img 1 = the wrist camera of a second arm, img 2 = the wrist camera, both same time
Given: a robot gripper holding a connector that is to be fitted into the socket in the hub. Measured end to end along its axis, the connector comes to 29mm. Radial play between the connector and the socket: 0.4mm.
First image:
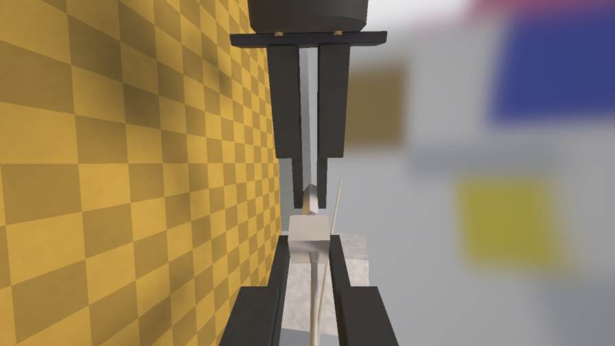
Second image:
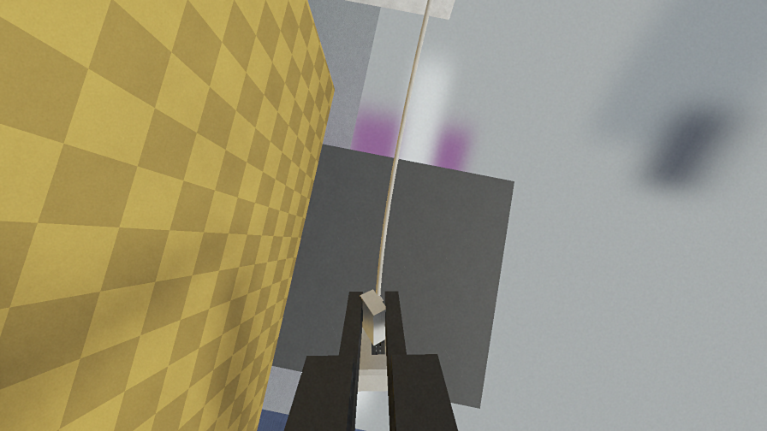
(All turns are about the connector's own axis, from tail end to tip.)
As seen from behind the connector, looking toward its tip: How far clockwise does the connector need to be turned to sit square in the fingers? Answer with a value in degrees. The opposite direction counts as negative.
30.5
